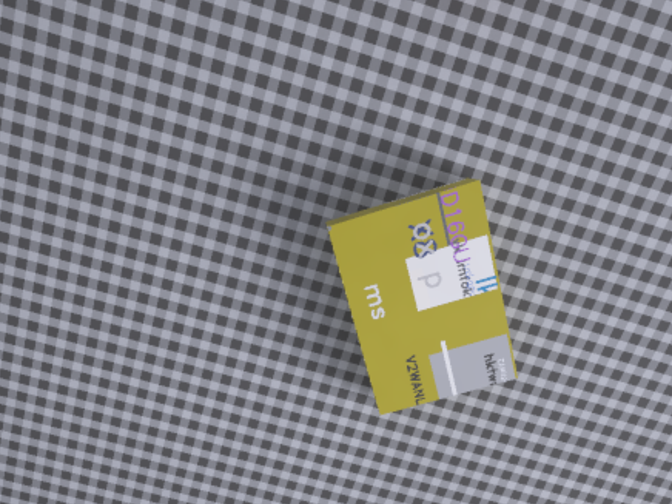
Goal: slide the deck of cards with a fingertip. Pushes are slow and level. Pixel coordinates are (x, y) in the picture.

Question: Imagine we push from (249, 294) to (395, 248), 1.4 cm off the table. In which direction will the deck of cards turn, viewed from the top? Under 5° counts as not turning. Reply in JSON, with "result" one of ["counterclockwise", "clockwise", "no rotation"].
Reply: {"result": "clockwise"}
